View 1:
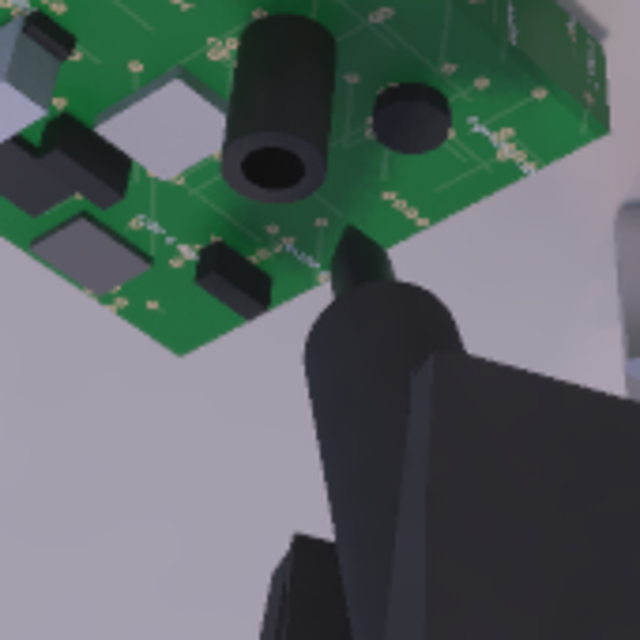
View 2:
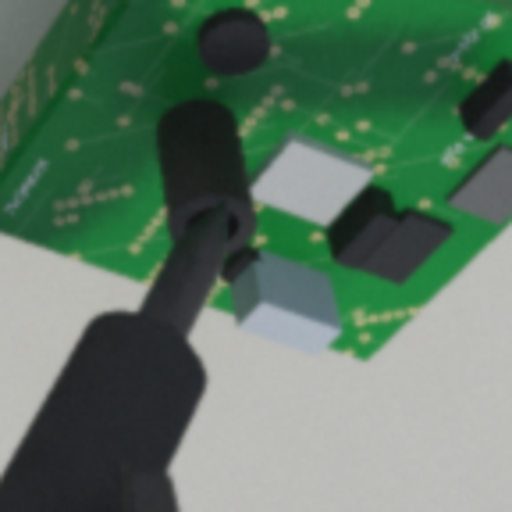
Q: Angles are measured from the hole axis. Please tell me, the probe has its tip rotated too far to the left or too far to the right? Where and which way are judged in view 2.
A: Too far to the right.
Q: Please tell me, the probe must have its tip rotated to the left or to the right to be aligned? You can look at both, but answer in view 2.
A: To the left.
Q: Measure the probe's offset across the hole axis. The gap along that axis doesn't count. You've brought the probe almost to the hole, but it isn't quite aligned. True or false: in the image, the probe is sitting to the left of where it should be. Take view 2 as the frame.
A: False
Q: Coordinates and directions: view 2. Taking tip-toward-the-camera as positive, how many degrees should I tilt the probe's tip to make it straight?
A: 6 degrees
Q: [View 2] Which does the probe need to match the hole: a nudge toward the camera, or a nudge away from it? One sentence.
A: It needs a nudge away from the camera.
